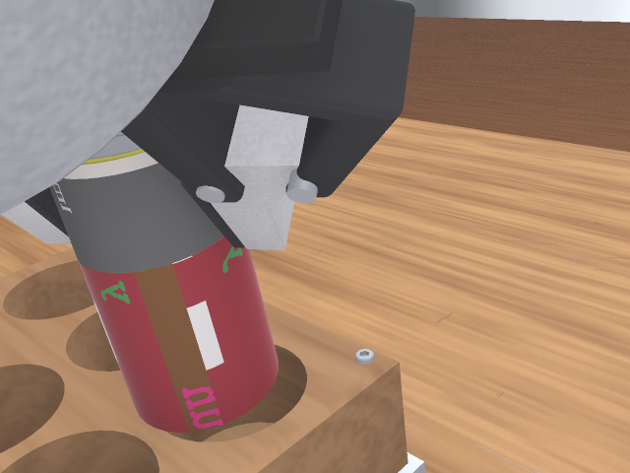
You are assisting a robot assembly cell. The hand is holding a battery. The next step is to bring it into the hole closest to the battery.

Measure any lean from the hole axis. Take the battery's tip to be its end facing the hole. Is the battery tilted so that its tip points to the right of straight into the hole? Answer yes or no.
yes
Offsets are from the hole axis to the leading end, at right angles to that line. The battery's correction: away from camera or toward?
Toward the camera.
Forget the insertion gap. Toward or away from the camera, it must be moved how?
Toward the camera
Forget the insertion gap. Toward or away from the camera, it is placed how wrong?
Too far away from the camera
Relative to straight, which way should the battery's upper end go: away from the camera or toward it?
Its upper end should go away from the camera.
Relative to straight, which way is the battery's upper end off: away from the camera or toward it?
Its upper end is off toward the camera.
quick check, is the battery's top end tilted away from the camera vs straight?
no
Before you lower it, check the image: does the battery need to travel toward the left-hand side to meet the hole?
No
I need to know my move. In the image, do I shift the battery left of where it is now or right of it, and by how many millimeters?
Right of it, 4 mm
